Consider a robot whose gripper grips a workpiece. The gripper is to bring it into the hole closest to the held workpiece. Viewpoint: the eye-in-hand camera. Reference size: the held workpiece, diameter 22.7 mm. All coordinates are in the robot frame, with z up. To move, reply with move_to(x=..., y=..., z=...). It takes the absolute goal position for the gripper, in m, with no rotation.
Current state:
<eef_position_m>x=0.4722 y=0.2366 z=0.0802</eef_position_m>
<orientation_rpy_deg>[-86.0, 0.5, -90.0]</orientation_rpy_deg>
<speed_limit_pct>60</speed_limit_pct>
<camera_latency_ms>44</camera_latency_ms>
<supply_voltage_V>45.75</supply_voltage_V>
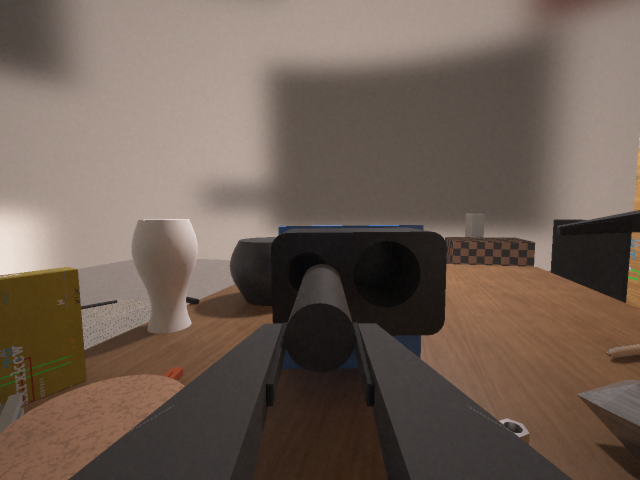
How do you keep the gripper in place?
move_to(x=0.4722, y=0.2366, z=0.0802)
